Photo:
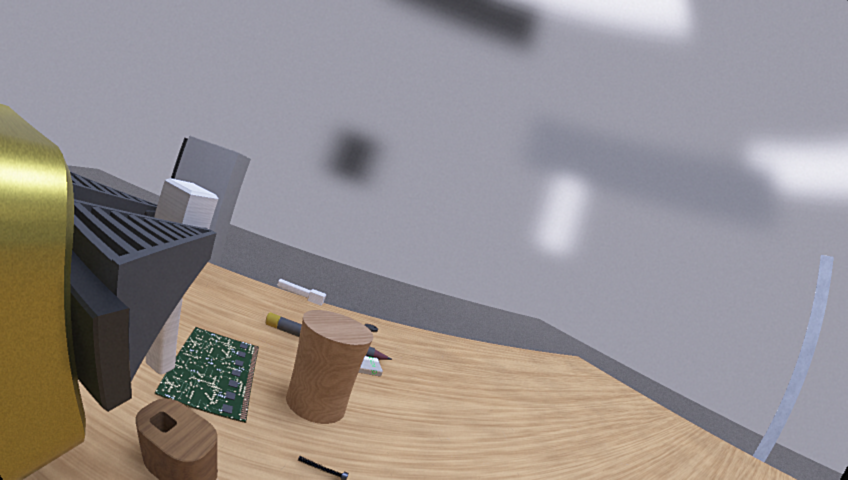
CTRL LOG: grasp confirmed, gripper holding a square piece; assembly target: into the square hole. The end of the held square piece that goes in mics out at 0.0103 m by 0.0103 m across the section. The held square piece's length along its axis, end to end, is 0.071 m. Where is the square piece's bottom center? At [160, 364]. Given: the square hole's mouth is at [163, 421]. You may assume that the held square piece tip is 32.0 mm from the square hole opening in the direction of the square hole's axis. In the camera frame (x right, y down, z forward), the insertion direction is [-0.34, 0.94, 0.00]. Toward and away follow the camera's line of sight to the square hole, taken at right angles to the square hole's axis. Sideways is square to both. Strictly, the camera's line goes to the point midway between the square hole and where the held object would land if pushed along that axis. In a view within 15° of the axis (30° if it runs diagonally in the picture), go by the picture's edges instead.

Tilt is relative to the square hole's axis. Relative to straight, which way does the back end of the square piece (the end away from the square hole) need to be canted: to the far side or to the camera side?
Far side
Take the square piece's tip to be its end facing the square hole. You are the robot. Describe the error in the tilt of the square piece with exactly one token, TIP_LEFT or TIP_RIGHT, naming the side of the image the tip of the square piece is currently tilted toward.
TIP_LEFT
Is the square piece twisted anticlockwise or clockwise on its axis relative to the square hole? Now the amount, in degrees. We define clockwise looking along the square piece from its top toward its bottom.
0.0°
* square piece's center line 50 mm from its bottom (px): [175, 246]
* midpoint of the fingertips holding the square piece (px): [189, 233]
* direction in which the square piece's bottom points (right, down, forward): [-0.38, 0.93, 0.00]
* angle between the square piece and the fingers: 89.9°
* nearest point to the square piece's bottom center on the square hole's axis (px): [160, 365]
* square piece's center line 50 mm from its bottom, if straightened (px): [172, 243]
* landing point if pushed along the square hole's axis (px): [162, 420]
